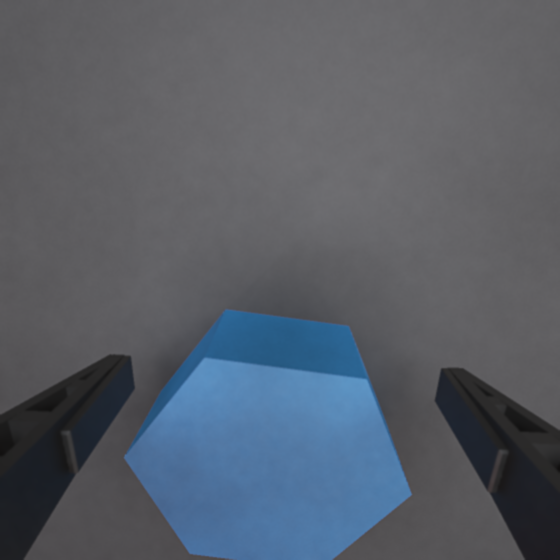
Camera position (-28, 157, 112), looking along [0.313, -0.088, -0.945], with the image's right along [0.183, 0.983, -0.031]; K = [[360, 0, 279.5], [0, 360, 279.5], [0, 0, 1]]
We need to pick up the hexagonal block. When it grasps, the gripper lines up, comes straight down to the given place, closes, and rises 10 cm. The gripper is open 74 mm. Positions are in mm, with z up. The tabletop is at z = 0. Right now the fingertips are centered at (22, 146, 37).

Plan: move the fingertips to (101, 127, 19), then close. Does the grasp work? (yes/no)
no

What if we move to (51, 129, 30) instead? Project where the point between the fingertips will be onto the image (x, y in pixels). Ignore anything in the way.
(244, 454)

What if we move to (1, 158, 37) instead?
(318, 291)

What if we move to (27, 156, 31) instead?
(325, 375)

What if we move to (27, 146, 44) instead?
(287, 413)

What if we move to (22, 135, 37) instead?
(239, 384)
